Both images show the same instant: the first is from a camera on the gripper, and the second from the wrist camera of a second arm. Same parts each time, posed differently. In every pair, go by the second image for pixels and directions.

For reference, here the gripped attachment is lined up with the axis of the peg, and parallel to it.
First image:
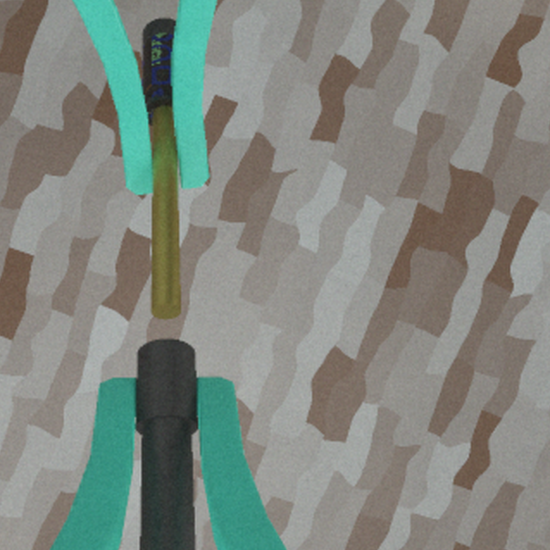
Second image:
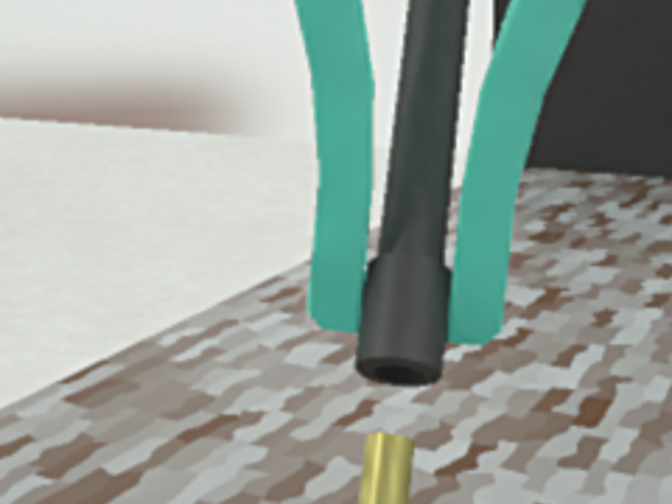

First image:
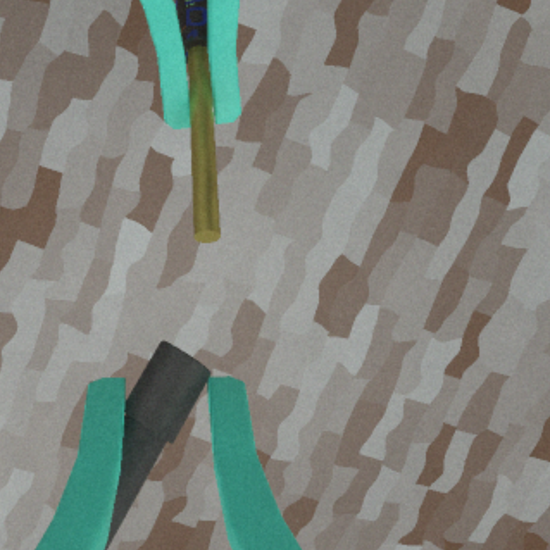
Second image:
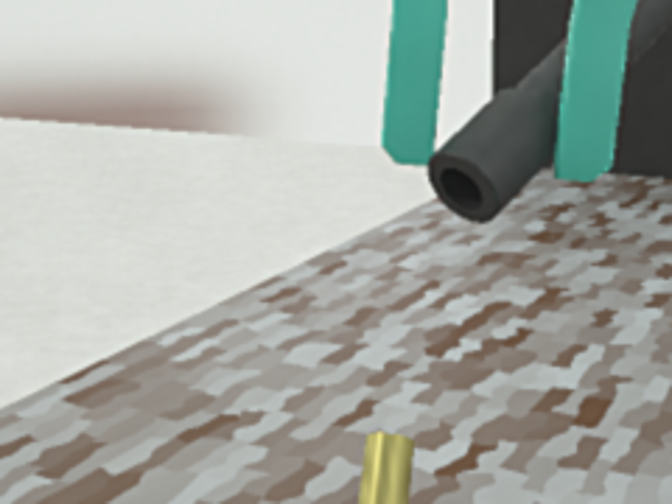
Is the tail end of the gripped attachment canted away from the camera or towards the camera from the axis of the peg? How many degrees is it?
14 degrees away
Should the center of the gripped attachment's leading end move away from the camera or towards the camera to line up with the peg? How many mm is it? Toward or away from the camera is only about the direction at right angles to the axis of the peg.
9 mm away
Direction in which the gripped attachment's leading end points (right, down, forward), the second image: [-0.63, 0.61, -0.47]
